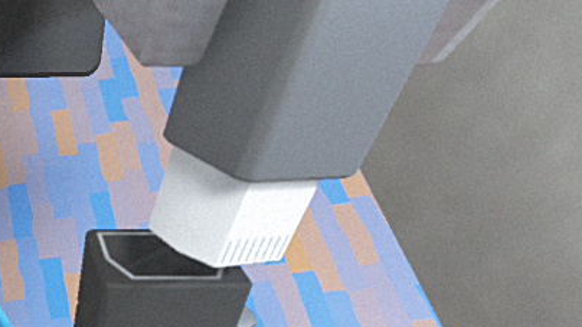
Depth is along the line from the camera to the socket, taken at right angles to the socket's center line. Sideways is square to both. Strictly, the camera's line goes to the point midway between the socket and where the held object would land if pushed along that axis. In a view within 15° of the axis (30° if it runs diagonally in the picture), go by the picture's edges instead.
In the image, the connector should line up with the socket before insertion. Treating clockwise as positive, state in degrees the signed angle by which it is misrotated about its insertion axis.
-21°
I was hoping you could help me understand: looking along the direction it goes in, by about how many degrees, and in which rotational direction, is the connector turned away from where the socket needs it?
21° counterclockwise
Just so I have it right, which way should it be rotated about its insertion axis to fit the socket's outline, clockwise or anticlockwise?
Clockwise
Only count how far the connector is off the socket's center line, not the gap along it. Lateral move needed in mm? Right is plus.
-7 mm
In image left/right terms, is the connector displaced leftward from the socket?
No
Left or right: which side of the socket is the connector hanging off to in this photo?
right
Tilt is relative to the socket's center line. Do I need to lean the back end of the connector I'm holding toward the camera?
Yes.
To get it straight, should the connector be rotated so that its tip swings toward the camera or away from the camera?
Away from the camera
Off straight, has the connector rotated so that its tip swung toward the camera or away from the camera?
Toward the camera
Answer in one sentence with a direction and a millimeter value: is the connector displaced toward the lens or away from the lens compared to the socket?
It is displaced 1 mm toward the lens.
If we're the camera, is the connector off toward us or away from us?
toward us
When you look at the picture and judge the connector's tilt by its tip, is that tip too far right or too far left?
The tip is too far left.
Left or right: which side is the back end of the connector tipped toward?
Right
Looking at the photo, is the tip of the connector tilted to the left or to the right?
To the left.
